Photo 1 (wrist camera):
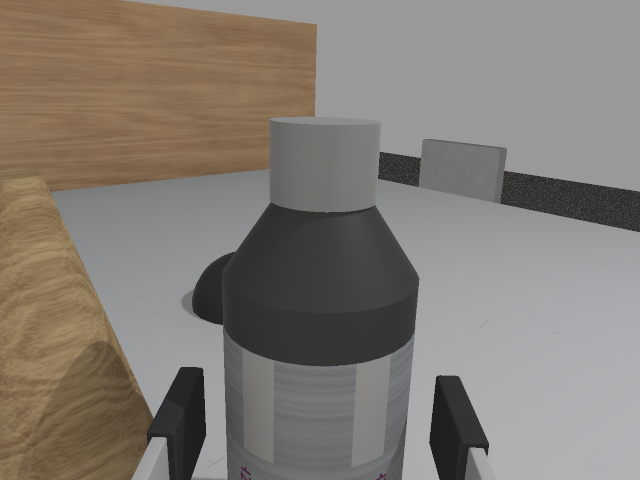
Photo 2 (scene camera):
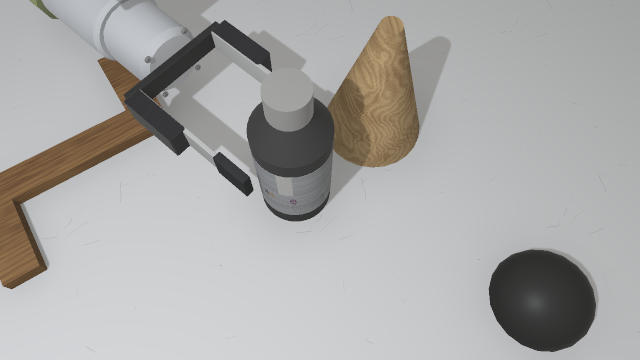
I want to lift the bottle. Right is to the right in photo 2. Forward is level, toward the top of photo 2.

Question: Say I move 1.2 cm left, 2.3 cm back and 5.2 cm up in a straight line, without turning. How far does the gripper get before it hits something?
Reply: About 1.3 cm
